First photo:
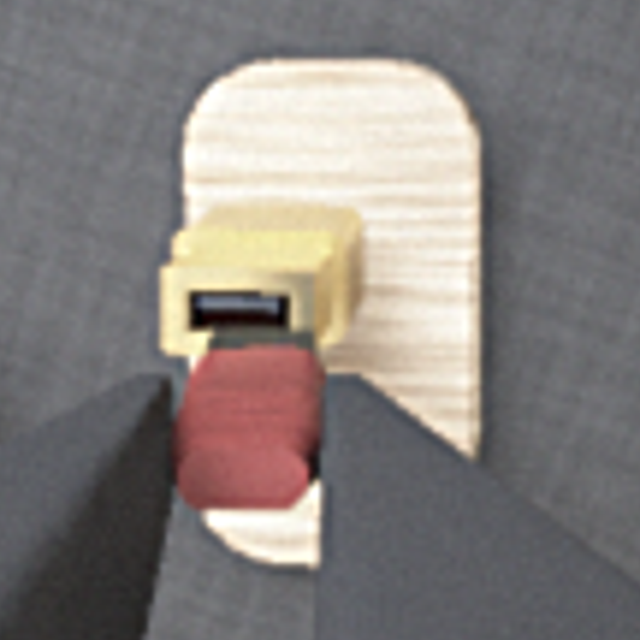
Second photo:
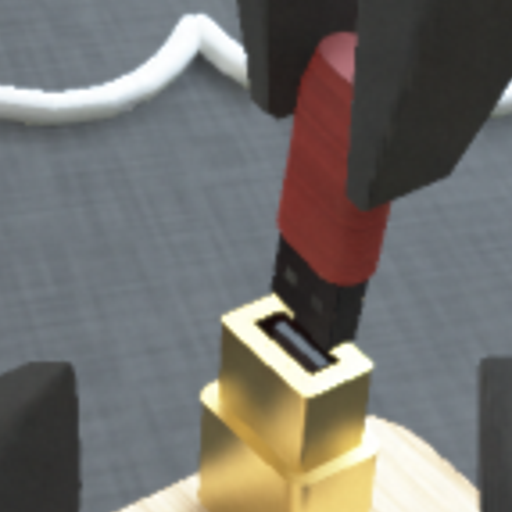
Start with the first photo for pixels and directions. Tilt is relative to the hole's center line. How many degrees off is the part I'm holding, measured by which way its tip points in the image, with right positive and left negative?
-8.5°

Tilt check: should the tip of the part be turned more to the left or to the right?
right

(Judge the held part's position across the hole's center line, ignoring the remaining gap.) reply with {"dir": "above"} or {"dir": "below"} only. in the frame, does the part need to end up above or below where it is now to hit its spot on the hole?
{"dir": "above"}

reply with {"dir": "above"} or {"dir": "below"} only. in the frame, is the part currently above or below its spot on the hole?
{"dir": "below"}

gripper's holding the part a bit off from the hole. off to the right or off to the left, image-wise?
to the right
